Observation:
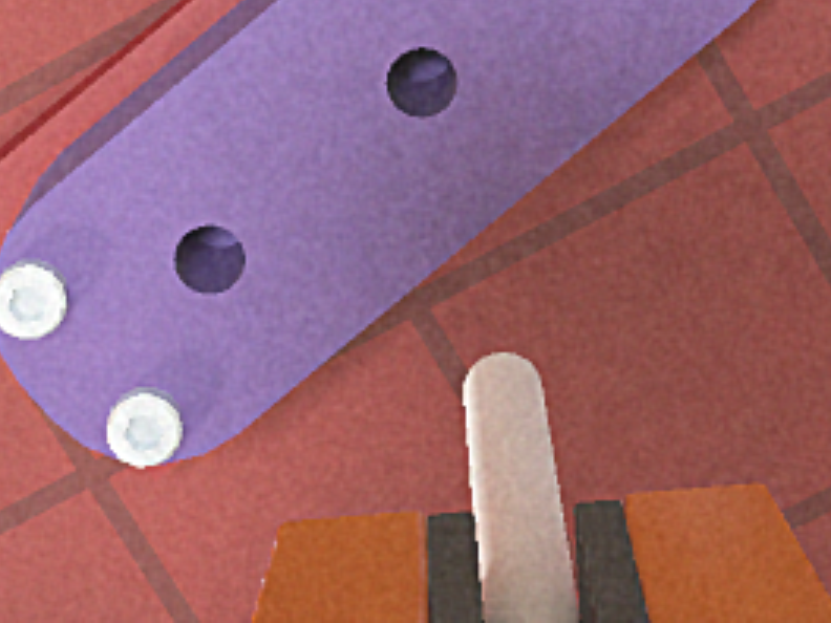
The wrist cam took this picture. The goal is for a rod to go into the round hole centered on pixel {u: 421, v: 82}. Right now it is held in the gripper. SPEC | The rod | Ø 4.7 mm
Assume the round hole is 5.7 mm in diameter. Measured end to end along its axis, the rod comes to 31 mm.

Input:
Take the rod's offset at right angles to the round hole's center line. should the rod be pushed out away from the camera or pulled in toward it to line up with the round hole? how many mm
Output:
pulled in toward the camera, 7.9 mm
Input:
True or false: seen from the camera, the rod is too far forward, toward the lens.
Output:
False
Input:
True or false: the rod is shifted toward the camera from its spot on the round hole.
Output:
False
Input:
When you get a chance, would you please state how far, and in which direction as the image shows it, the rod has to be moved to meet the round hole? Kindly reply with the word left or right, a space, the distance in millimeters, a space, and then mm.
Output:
left 3.7 mm
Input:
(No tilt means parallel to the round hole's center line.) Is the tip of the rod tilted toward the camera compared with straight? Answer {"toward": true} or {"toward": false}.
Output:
{"toward": true}
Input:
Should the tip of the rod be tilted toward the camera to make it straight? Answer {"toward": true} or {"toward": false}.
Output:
{"toward": false}
